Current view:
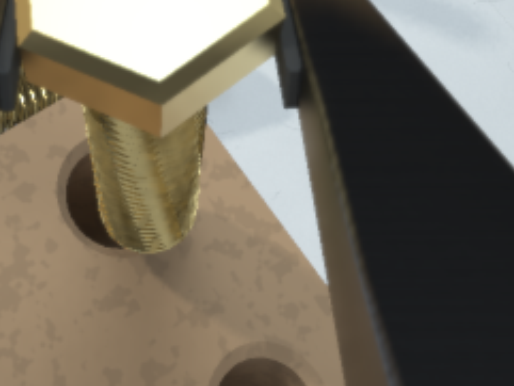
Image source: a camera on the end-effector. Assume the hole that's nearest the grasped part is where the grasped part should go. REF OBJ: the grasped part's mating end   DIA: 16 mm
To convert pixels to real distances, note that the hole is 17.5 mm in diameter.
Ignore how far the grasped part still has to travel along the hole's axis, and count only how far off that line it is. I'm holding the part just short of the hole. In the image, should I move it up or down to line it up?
up
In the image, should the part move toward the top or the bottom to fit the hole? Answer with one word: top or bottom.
top
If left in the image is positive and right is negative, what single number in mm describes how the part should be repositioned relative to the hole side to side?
+3 mm
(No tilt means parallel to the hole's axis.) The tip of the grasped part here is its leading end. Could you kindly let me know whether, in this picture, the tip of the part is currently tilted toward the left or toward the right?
The tip is tilted toward the right.
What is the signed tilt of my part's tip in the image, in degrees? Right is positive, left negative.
16°
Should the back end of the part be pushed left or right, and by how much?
Right, 16°
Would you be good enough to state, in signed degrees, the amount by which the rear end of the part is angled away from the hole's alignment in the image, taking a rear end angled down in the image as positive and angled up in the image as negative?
+4°
